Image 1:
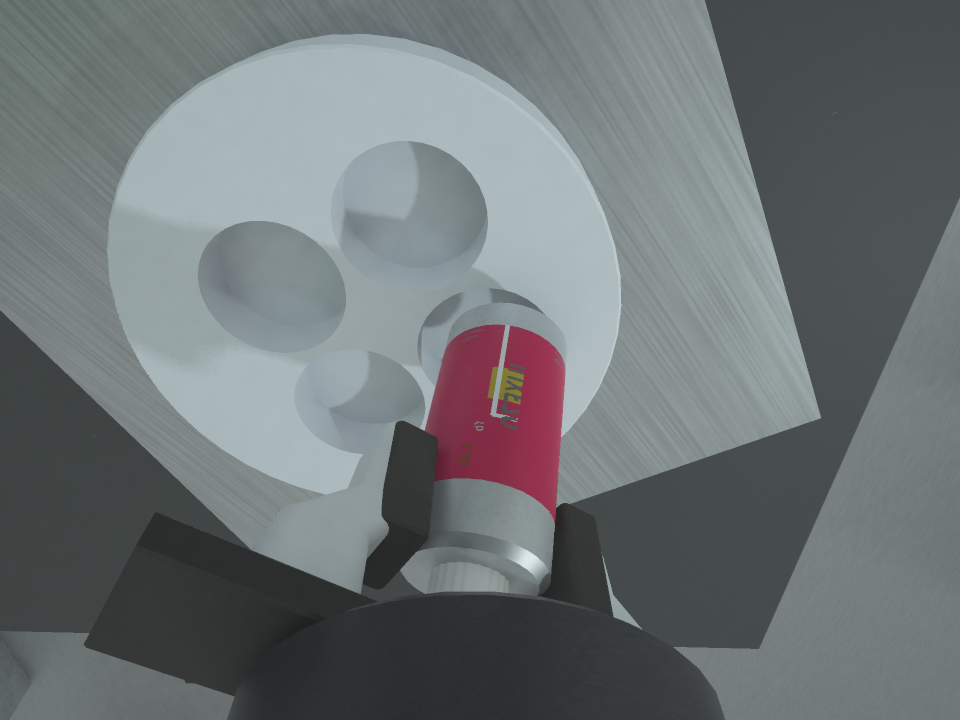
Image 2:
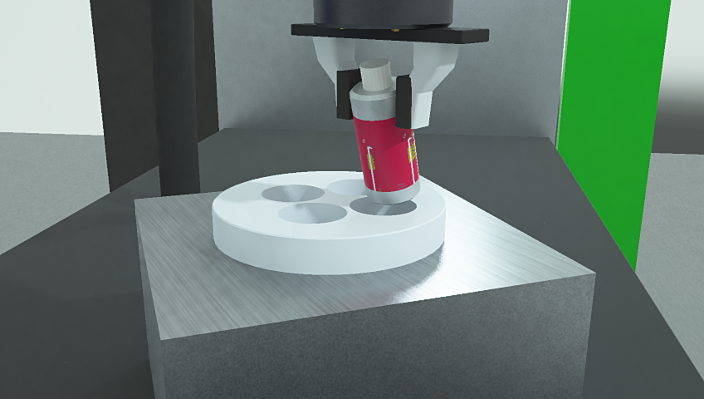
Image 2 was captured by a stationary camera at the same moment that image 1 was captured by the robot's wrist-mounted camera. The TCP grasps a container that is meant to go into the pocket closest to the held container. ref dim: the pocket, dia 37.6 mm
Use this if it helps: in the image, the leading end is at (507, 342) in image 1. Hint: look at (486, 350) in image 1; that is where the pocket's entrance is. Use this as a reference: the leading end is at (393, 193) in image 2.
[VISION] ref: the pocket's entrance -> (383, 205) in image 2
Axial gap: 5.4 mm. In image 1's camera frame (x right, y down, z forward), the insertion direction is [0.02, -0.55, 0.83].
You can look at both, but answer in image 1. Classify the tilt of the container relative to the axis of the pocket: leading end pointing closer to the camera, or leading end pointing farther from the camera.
closer
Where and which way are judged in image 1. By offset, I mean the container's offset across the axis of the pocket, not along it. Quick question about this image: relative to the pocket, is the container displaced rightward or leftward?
It's displaced rightward.
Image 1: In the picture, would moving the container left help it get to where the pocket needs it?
Yes
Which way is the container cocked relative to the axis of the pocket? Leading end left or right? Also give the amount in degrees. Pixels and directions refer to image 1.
right, 7.9°
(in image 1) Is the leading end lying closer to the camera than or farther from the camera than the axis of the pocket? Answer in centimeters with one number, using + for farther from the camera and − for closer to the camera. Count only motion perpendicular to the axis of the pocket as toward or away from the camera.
-0.59
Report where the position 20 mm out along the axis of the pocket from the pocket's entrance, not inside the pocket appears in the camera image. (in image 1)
(486, 394)
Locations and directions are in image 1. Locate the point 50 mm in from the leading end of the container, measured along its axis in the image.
(480, 514)
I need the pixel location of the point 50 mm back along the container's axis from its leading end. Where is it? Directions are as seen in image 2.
(381, 110)
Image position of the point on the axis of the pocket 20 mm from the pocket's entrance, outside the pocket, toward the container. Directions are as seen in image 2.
(383, 170)
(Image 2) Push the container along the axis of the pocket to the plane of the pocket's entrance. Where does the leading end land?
(393, 202)
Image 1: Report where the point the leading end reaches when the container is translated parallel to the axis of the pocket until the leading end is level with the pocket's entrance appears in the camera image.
(507, 331)
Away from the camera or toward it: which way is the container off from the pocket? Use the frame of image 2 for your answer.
away
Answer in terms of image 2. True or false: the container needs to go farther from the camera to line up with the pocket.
False
